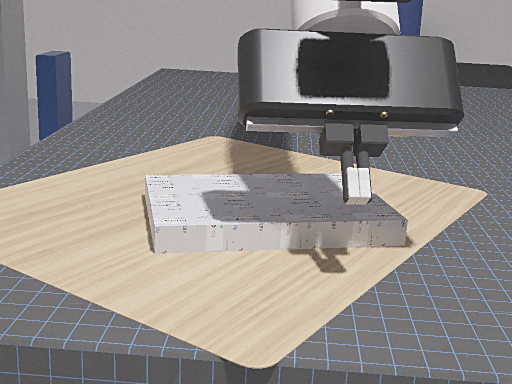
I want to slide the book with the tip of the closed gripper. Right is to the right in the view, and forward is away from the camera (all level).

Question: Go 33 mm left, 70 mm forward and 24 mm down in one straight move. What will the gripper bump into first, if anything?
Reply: Nothing
